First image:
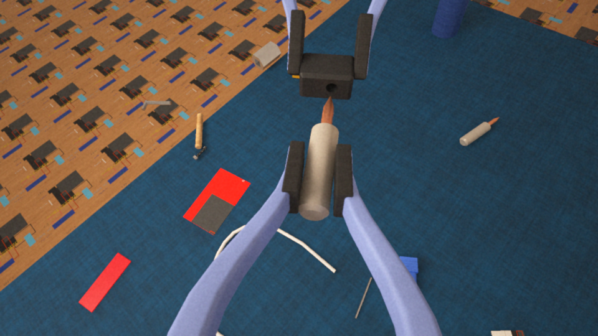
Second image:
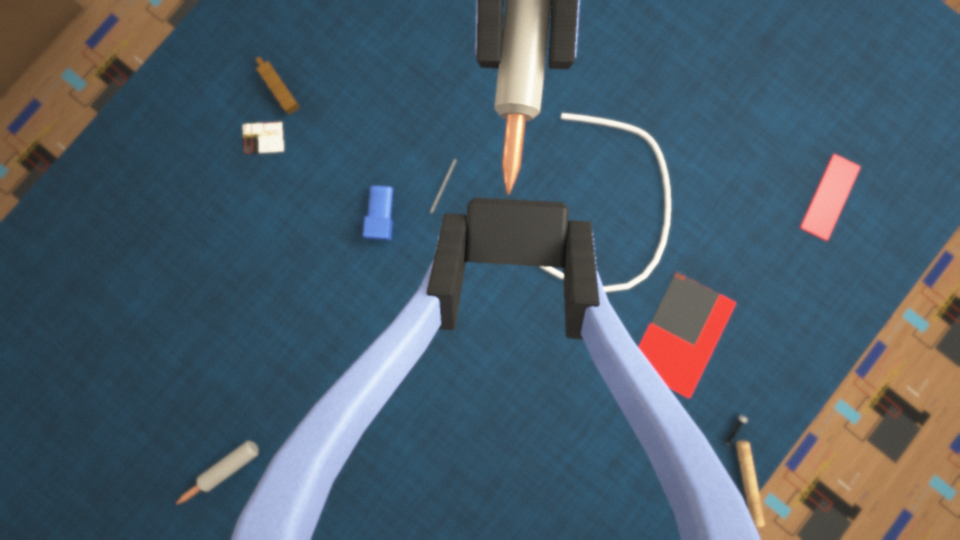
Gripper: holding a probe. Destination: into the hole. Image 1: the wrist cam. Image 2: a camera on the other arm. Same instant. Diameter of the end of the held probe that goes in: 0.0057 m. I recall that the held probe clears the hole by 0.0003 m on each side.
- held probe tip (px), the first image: (330, 97)
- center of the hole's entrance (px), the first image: (331, 88)
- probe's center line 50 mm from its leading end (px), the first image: (319, 172)
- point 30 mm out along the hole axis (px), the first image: (328, 130)
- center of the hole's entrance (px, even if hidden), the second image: (506, 201)
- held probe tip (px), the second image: (508, 194)
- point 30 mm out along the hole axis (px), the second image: (512, 99)
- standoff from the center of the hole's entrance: 2.6 mm
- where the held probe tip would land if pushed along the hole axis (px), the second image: (507, 203)
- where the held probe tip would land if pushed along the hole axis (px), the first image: (330, 93)

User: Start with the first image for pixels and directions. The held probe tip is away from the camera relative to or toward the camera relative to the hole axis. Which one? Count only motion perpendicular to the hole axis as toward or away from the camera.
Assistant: away

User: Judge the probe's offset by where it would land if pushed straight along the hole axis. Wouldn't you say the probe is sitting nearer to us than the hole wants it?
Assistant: No

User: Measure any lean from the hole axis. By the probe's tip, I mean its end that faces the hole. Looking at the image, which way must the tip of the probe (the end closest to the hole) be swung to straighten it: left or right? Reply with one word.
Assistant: left

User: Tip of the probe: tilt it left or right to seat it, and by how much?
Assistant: Left by 3°

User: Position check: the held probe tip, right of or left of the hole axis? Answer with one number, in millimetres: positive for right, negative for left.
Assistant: -0.3
